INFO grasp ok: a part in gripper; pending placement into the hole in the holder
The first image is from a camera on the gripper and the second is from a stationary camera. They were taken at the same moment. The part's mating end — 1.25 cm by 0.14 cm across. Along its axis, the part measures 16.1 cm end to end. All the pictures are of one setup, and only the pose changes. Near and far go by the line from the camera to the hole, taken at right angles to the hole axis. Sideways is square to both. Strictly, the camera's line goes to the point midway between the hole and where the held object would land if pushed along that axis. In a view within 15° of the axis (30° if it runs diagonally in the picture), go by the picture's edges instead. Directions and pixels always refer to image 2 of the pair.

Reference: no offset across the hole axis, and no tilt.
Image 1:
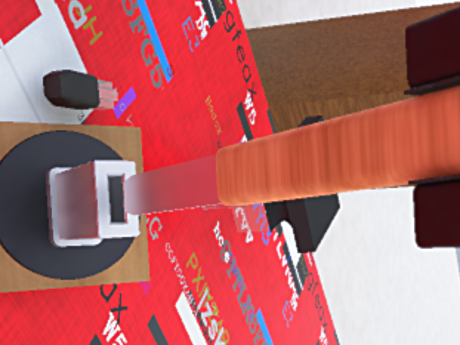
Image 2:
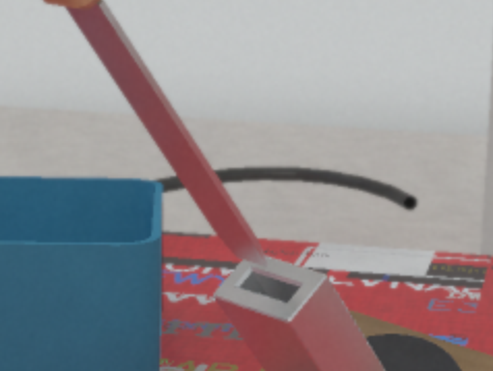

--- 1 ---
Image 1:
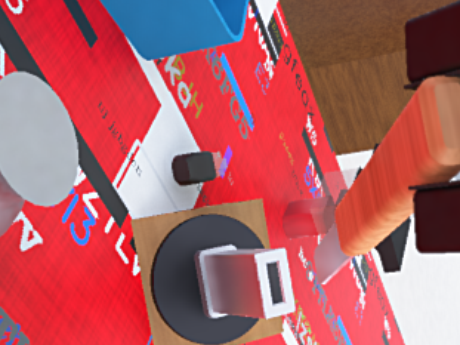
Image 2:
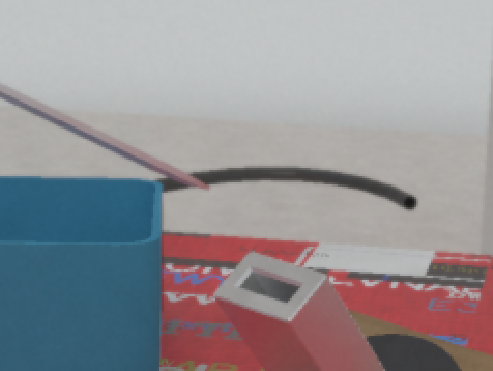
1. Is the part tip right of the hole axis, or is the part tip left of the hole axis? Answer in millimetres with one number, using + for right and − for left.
-0.8
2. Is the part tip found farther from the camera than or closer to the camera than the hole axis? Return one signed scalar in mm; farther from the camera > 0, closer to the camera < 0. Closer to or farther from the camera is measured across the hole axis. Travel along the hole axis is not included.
5.2
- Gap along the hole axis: 27.2 mm

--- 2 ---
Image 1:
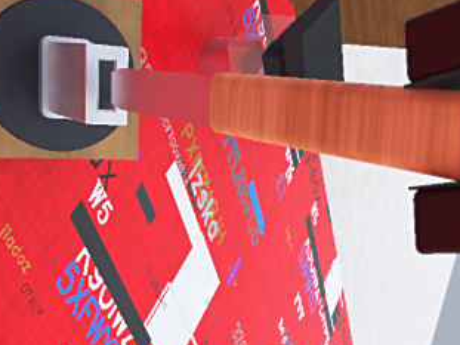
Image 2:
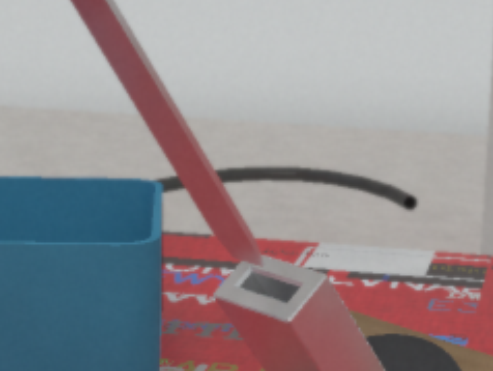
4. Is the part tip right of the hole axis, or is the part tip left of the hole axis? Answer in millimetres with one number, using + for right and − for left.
-0.7
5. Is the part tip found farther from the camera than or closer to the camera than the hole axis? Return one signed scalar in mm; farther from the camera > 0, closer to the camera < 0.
-0.6
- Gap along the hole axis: 8.4 mm

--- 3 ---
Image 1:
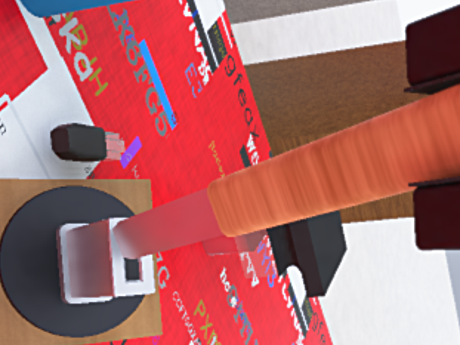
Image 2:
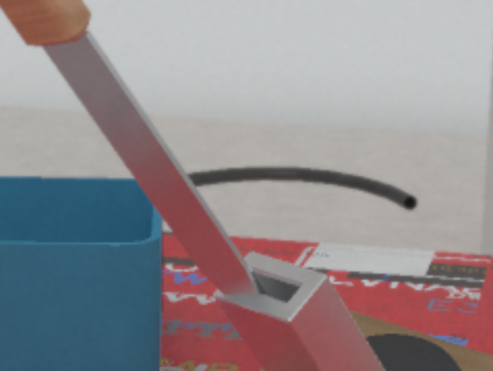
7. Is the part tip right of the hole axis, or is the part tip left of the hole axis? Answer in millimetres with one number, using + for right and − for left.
-5.8
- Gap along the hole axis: 0.4 mm

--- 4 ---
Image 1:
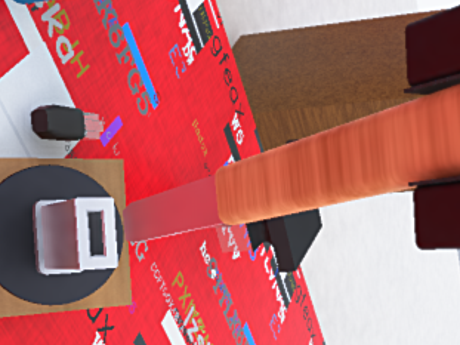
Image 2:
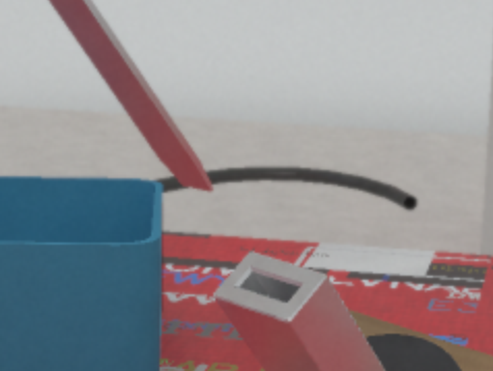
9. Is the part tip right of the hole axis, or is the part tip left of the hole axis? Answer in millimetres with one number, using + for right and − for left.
-1.1
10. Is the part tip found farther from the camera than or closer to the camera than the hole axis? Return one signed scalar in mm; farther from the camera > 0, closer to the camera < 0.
1.3
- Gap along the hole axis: 29.5 mm

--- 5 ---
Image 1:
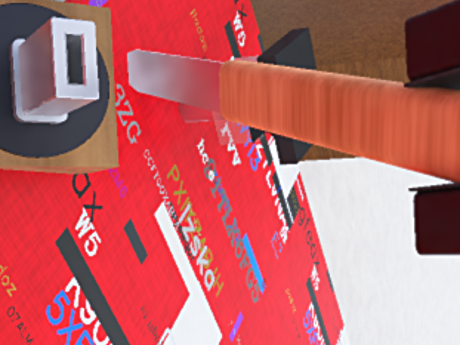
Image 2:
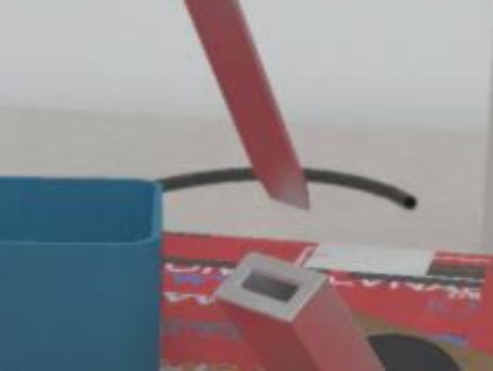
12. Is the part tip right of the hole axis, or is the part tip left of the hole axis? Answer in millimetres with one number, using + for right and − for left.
13.2
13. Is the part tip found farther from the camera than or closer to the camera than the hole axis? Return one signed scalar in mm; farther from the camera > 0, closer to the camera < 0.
1.8
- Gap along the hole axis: 13.5 mm
